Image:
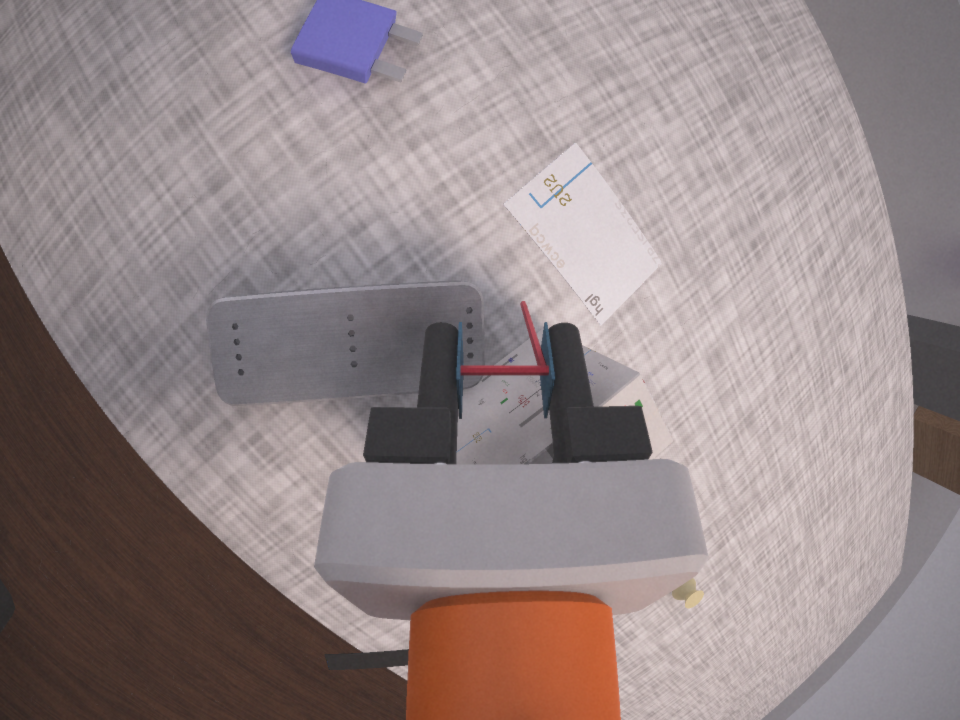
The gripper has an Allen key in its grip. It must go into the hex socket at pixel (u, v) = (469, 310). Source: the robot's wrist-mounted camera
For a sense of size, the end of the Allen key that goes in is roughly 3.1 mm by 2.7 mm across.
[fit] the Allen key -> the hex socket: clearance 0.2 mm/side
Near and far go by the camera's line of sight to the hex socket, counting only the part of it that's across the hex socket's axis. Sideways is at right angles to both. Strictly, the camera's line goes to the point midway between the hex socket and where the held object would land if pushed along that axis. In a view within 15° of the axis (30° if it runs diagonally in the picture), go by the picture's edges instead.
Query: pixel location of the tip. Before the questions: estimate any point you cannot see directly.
(523, 303)
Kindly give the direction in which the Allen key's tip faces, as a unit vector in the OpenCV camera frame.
[0.00, -0.37, 0.93]
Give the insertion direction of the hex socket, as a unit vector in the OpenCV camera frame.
[-0.23, -0.21, 0.95]
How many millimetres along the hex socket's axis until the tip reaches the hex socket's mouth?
Can't tell exactly from nearly end-on: probably 0 to 19 mm. A look from the side would settle it.
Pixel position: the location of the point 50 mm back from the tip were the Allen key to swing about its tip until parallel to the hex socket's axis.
(567, 320)
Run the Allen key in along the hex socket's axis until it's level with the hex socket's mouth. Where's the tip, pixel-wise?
(515, 300)
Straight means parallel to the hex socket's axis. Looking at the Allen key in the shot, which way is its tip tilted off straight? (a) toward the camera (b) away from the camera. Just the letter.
b
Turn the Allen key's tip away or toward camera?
toward
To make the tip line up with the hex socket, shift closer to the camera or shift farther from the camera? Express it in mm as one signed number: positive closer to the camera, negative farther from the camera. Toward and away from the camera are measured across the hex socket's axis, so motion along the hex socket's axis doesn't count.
+19.2
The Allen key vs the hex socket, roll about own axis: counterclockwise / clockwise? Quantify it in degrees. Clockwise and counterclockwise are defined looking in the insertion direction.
Unclear from this view: probably between 9° clockwise and 29° counterclockwise. I'd look again from closer, or from another side.
